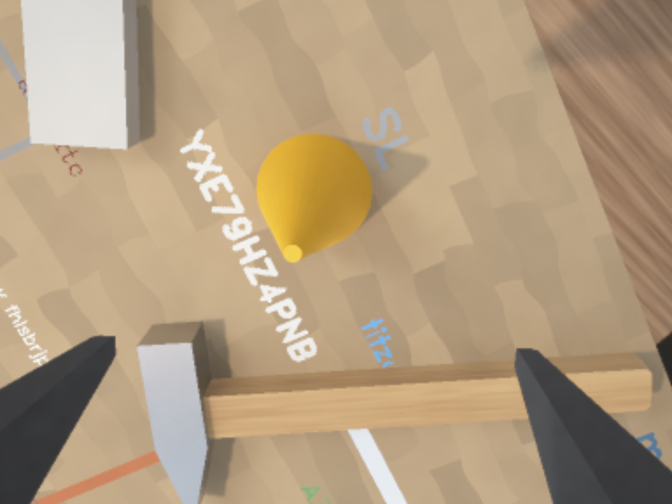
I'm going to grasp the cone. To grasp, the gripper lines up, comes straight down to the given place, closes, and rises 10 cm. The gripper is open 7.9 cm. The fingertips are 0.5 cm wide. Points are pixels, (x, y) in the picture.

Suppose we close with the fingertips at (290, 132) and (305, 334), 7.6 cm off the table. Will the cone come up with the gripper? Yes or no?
Yes
